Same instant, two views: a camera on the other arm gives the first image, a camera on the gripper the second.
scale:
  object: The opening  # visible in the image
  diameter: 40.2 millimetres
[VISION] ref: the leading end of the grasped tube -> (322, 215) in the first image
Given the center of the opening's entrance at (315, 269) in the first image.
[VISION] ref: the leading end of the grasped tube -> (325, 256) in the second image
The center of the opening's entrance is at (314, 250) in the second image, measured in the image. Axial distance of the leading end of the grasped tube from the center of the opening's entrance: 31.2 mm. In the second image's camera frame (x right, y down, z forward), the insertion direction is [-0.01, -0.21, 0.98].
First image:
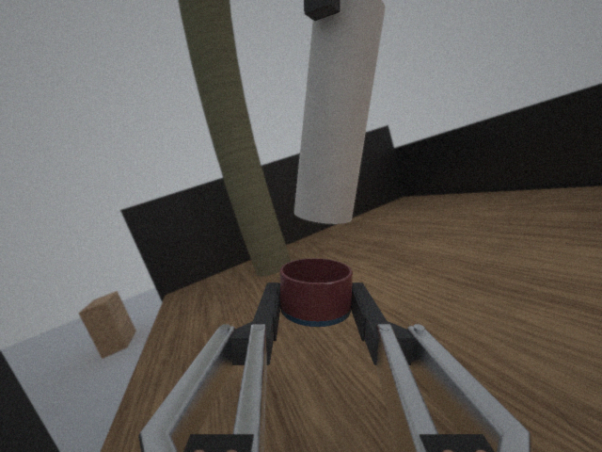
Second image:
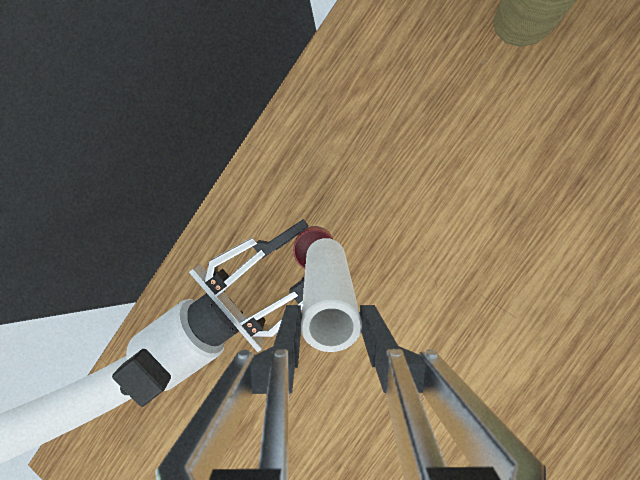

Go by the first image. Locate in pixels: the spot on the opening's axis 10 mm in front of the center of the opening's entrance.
(316, 253)
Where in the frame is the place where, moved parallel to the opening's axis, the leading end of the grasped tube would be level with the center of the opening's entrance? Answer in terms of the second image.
(324, 248)
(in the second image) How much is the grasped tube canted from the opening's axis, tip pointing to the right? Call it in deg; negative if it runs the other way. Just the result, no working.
0
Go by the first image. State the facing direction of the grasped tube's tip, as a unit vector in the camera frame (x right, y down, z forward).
[-0.10, 0.95, 0.29]
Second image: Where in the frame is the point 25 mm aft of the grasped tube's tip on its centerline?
(326, 267)
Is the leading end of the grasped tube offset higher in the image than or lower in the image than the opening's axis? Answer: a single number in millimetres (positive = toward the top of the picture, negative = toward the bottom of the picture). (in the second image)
+2.1
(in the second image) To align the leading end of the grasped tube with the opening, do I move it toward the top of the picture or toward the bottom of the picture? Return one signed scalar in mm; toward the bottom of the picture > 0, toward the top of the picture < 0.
+2.1
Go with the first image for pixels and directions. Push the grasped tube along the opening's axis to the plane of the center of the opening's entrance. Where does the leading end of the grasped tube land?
(321, 264)
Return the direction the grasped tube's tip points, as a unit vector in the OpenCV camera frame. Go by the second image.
[-0.01, -0.33, 0.94]
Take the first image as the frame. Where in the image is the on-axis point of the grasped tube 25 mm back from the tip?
(328, 174)
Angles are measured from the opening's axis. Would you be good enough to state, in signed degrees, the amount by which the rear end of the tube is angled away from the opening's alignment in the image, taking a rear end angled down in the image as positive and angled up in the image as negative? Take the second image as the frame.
+7°
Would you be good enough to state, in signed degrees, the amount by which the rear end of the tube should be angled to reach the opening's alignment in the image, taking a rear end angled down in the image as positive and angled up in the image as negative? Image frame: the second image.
-7°
